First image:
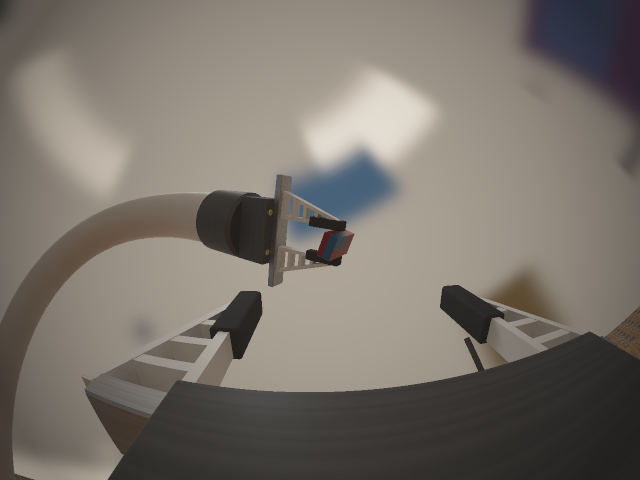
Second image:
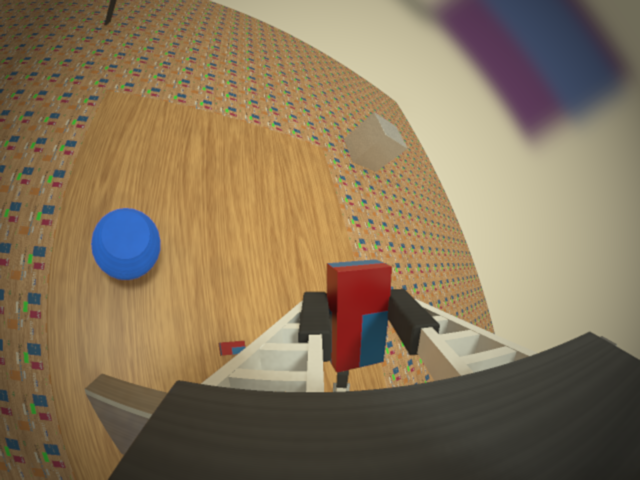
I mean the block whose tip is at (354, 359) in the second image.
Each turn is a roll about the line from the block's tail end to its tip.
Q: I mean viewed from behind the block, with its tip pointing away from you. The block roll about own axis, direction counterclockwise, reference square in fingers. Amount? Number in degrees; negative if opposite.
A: 15
